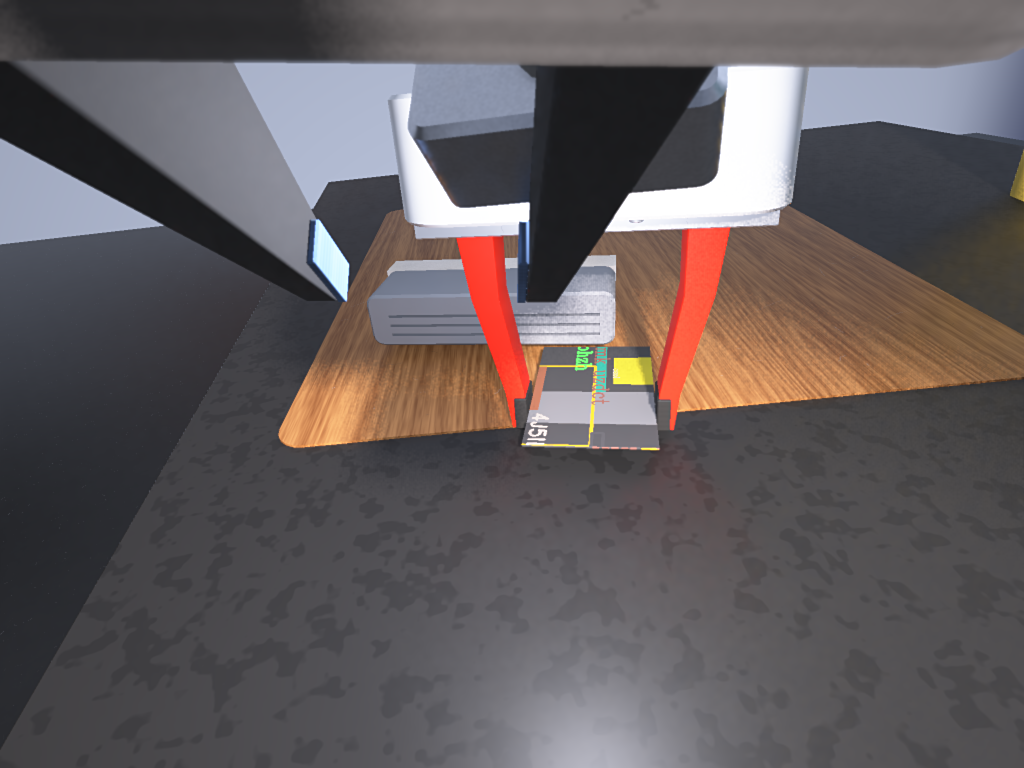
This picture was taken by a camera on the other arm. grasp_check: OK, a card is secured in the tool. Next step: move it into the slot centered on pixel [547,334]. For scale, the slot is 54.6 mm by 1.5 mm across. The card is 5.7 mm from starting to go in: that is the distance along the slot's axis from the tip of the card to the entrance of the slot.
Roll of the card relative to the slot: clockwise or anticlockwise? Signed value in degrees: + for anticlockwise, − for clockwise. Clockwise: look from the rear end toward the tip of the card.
0
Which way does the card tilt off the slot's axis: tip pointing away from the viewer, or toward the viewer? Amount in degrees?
0°
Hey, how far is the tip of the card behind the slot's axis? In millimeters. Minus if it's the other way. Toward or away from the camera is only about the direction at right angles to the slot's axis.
1
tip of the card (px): [596, 347]
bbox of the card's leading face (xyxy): [546, 346, 647, 348]
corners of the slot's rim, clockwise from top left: [498, 333], [598, 332], [598, 335], [498, 335]
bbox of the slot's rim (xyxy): [498, 332, 598, 335]
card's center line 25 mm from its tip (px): [594, 371]
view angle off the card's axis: 27°
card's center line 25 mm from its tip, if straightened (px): [594, 371]
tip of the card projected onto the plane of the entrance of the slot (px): [596, 342]
